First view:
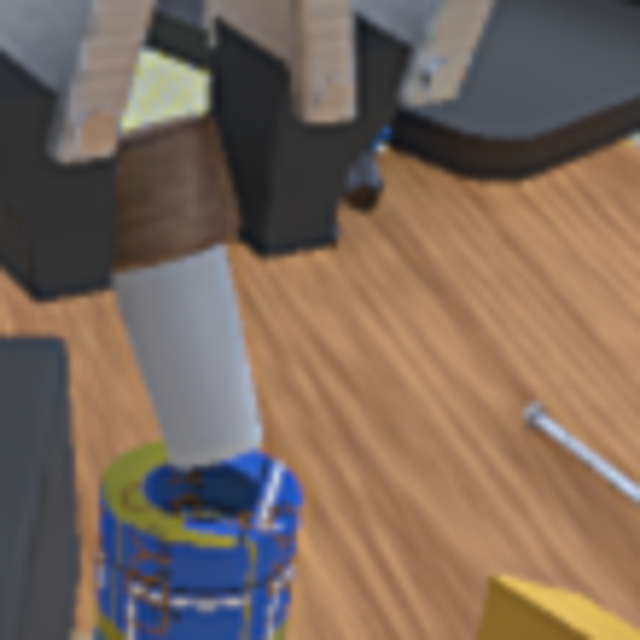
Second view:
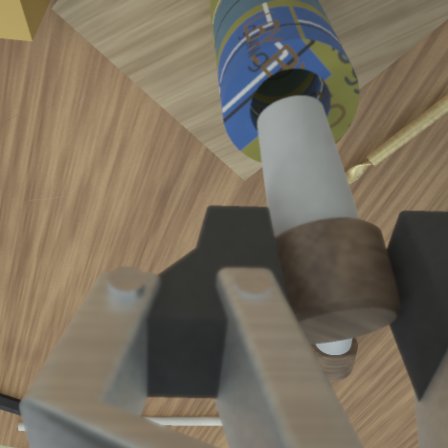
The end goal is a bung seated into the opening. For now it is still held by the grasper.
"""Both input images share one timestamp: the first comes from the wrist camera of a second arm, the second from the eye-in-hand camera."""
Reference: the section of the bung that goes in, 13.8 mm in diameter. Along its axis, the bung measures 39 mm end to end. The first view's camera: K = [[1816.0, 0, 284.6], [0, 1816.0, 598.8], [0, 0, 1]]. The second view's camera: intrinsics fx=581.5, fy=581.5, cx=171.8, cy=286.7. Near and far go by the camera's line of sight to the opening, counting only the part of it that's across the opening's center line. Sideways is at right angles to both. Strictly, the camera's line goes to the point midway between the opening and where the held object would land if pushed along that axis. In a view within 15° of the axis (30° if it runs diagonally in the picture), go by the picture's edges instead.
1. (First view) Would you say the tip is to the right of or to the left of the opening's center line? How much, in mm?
1.5 mm right
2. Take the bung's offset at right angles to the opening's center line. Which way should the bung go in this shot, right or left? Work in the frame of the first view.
It should go left.
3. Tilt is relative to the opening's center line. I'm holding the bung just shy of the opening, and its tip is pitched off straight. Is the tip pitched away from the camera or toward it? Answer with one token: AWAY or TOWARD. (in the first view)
TOWARD
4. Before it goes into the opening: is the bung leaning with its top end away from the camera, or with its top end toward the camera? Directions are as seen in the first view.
away
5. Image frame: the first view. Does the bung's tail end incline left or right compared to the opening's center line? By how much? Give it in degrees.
19.3° left
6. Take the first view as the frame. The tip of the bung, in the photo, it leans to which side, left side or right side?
right
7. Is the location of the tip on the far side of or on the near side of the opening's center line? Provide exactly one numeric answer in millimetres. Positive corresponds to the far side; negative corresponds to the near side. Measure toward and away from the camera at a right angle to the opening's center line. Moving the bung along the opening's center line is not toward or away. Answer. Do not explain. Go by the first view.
-0.3
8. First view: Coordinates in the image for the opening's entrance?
(201, 489)
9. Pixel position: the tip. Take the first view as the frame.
(217, 450)
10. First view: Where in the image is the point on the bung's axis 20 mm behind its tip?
(173, 290)
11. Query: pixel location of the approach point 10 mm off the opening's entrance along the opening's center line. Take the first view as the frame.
(207, 419)
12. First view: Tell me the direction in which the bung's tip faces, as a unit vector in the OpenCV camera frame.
[0.24, 0.92, 0.32]
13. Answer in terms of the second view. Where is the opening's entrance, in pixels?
(290, 107)
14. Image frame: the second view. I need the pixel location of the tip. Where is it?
(290, 117)
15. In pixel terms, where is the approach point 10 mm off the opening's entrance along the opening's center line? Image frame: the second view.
(298, 135)
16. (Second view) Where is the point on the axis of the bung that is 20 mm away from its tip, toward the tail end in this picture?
(312, 219)
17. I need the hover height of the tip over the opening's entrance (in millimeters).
6.0
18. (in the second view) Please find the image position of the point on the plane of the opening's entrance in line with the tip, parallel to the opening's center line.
(285, 101)
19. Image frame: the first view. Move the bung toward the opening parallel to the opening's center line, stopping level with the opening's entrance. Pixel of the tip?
(213, 492)
